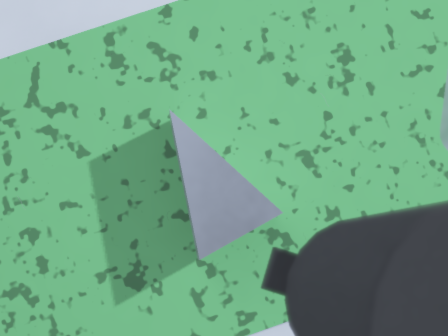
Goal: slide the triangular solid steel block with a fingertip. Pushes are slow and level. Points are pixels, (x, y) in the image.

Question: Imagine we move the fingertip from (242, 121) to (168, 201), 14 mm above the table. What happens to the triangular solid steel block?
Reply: It slides, and turns counterclockwise by about 60° (seen from above).
